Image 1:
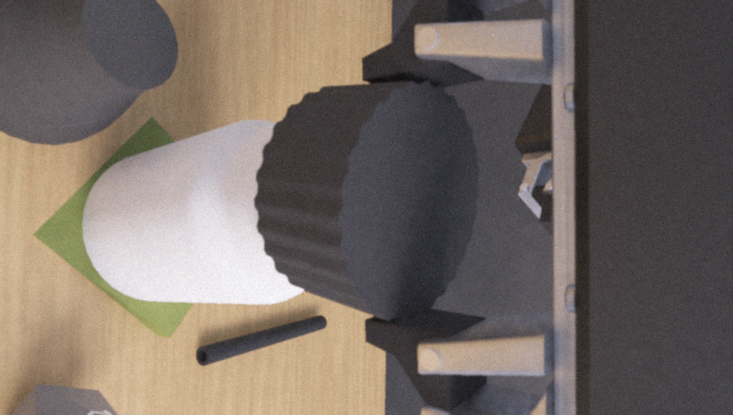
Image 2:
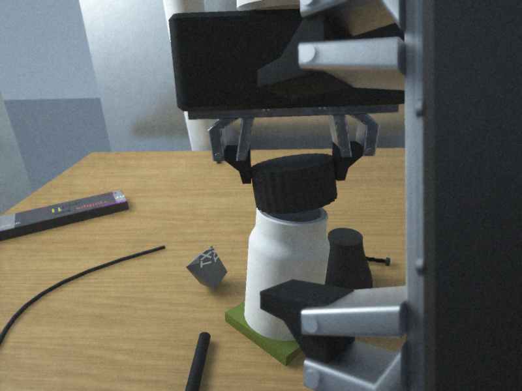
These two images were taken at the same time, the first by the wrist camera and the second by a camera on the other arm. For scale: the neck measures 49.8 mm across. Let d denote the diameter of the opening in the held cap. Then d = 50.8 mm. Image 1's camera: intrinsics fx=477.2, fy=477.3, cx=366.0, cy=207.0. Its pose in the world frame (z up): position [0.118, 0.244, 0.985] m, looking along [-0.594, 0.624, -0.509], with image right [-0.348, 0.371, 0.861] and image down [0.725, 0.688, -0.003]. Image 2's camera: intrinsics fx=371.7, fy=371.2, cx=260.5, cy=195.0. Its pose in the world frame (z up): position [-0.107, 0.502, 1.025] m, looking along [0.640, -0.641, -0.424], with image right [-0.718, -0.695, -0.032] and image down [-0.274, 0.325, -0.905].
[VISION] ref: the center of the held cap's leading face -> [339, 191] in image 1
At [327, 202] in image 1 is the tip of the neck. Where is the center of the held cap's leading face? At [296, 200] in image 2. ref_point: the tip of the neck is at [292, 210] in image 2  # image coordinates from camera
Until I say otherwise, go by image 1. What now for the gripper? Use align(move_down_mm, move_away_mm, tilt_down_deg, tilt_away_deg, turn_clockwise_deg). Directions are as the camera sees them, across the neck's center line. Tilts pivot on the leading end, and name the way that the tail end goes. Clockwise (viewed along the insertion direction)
align(2.4, 2.1, -12, 5, 0)
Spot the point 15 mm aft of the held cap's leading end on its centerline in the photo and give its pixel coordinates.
[382, 198]
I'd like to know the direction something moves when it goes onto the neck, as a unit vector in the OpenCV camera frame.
[-0.80, 0.10, 0.59]
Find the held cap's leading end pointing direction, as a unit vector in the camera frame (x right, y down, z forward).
[-0.76, -0.12, 0.64]
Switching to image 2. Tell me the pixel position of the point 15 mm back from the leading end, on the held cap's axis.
[293, 179]
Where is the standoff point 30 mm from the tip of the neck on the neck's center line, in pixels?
[296, 168]
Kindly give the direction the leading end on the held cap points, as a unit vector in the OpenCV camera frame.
[0.16, 0.95, 0.26]
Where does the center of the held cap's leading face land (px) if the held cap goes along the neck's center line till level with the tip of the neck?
[295, 209]
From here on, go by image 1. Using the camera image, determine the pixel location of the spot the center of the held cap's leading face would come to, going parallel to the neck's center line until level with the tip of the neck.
[321, 194]
